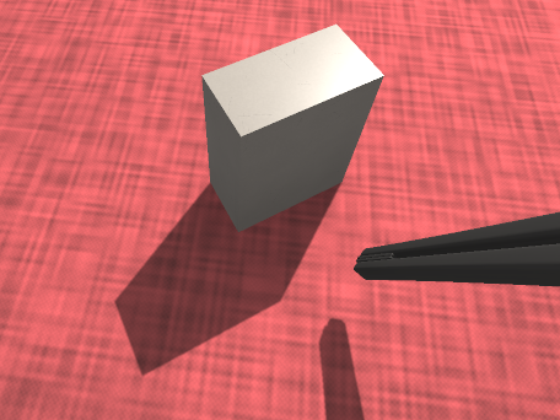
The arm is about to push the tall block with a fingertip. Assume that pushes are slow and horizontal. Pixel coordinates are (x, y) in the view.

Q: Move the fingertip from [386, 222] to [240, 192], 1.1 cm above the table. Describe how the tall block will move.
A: It slides, and turns clockwise by about 25° (seen from above).
